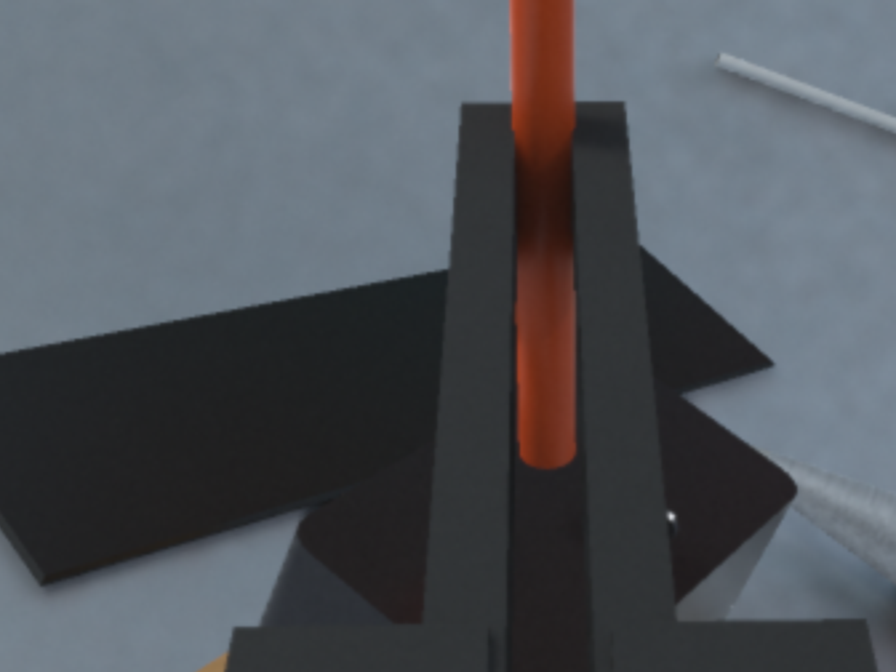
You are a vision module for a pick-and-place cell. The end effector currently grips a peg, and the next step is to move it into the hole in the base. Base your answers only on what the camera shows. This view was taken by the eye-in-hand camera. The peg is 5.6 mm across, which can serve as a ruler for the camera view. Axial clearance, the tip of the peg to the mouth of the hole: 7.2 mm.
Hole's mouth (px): (649, 518)
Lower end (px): (547, 453)
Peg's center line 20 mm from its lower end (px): (545, 287)
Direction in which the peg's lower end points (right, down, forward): [0.01, 0.87, 0.50]
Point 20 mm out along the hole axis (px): (725, 373)
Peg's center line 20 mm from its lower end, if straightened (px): (621, 296)
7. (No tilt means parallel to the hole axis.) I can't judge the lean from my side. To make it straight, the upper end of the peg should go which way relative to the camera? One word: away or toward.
away
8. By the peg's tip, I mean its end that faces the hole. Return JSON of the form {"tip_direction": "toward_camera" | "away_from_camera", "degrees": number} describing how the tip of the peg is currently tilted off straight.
{"tip_direction": "away_from_camera", "degrees": 8}
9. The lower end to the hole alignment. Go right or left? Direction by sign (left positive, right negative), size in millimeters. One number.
-12.4
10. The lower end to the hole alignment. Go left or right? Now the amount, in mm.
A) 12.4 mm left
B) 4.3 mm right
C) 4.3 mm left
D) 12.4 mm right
D
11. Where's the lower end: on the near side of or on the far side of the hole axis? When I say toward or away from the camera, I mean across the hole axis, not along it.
Near side
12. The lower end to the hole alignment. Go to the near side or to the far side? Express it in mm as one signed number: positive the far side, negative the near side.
8.2
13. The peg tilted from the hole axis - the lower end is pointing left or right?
Right
